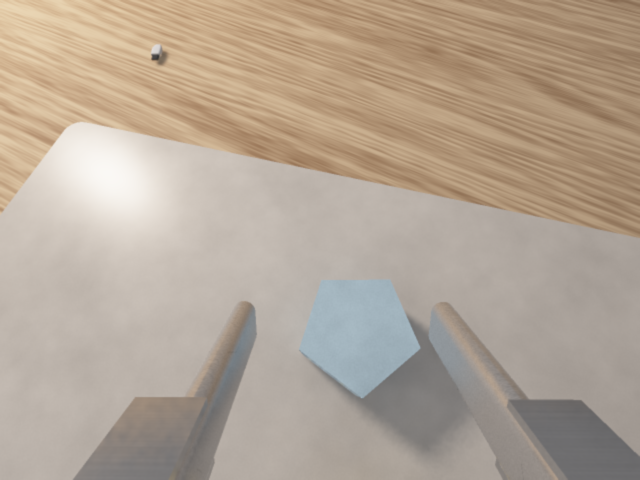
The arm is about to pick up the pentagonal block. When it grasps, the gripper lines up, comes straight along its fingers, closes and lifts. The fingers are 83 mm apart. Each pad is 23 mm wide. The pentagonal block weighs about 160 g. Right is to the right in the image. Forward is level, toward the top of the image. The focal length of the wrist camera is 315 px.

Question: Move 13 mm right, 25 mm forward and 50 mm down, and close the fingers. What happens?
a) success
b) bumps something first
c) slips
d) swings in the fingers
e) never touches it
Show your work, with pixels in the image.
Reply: Open fingertips: (293, 295) and (419, 295)
Their height above the table: 53 mm
Way in: clear.
Between the pads: nothing. They close 2 mm short of it.
Answer: e

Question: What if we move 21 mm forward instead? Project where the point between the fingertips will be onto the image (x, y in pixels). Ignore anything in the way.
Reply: (341, 279)

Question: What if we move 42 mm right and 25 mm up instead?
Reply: (449, 310)

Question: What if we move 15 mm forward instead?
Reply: (341, 291)

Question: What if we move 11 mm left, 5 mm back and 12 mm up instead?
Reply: (319, 328)
